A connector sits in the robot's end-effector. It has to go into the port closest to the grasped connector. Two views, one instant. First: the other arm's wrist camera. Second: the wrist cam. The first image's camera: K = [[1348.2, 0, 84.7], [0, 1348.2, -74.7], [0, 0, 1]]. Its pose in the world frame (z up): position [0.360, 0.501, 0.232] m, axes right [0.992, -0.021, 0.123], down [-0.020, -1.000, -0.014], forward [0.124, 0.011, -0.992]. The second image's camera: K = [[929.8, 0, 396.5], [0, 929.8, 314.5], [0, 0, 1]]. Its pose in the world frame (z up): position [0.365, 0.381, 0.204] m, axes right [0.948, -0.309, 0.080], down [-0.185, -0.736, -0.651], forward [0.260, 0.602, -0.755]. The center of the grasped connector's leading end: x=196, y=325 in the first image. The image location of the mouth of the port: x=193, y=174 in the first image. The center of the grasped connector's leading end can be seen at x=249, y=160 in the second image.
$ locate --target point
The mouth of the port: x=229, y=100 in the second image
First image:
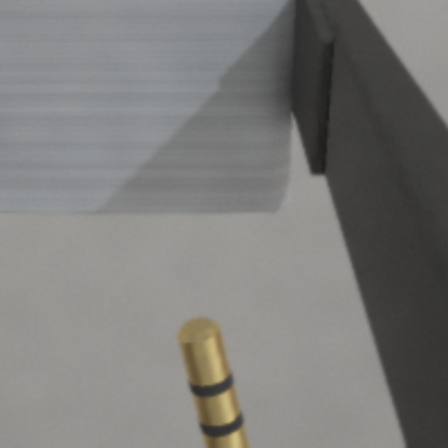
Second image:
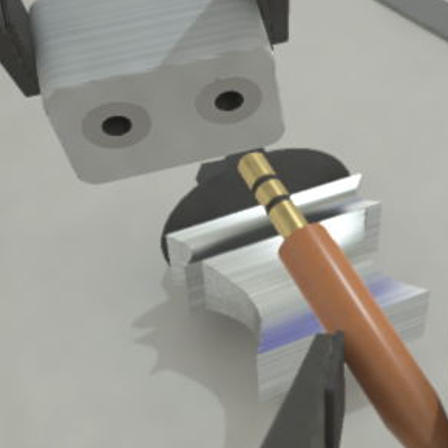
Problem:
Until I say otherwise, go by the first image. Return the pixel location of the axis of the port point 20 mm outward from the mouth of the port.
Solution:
x=189, y=410
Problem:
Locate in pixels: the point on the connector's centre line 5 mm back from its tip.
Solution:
x=211, y=382
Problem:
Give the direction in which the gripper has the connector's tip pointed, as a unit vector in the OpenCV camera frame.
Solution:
[-0.24, -0.95, -0.17]
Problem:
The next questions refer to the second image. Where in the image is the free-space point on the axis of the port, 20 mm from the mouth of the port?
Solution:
x=263, y=223
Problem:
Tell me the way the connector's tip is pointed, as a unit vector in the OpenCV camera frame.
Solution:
[-0.51, -0.76, 0.40]
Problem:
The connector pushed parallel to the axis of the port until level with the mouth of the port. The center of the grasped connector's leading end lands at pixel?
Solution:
x=229, y=90
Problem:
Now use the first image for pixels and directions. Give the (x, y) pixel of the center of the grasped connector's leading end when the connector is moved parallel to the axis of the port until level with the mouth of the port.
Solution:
x=199, y=183
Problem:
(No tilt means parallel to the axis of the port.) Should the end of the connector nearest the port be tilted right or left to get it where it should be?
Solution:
right
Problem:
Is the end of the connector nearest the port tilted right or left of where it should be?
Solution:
left
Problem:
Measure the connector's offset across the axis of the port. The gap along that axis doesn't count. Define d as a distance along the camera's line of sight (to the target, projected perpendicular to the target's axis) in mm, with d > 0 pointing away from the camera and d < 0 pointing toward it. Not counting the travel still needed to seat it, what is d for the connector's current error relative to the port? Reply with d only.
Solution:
-1.9
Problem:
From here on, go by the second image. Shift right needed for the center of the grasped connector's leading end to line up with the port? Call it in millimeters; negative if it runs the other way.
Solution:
-0.4
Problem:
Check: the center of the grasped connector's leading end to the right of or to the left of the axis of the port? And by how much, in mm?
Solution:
0.4 mm right
